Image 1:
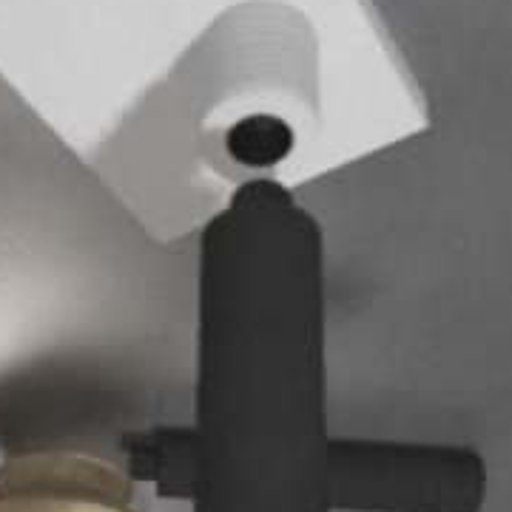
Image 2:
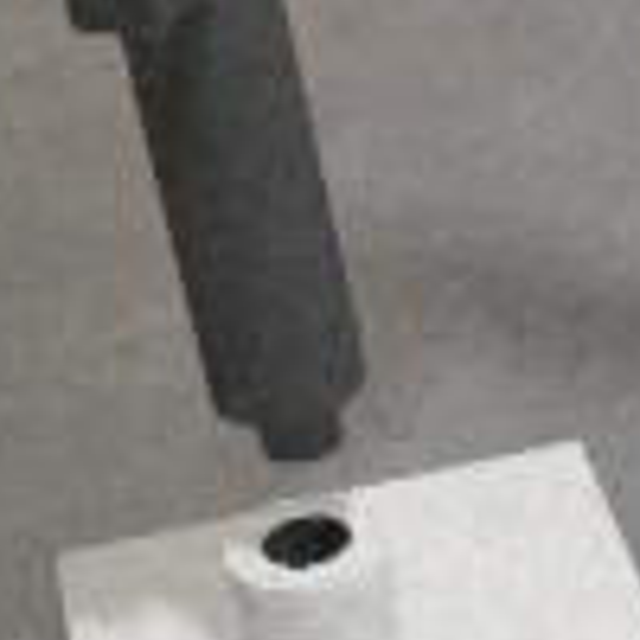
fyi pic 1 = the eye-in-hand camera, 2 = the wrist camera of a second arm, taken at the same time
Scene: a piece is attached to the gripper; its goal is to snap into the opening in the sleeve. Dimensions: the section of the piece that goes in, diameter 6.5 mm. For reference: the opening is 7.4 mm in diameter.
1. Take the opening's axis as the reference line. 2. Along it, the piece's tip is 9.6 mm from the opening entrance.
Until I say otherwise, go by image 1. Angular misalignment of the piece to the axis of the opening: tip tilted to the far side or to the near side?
Near side
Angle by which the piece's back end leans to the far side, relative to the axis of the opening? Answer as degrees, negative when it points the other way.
3
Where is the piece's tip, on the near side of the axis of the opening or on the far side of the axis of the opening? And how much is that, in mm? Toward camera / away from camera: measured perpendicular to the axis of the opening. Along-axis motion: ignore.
1.3 mm to the near side
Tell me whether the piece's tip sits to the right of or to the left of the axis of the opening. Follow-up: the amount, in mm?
0.1 mm right
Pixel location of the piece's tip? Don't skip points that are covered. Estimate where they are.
[261, 199]
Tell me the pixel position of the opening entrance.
[259, 141]
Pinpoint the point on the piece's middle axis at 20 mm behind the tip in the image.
[260, 363]
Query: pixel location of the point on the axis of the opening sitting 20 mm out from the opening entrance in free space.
[260, 287]
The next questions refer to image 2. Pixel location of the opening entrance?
[306, 541]
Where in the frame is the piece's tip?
[302, 443]
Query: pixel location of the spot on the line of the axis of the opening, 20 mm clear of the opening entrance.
[267, 328]
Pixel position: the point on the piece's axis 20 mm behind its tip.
[250, 221]
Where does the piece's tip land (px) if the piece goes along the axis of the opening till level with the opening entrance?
[320, 543]
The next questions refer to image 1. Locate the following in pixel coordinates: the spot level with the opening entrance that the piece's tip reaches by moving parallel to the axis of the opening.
[260, 131]
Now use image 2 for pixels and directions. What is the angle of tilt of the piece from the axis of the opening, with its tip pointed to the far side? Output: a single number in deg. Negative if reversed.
-1
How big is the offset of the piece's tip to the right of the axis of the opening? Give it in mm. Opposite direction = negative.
1.1
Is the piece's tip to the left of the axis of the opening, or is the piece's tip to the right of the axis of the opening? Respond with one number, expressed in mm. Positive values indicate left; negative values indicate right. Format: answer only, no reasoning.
-1.1
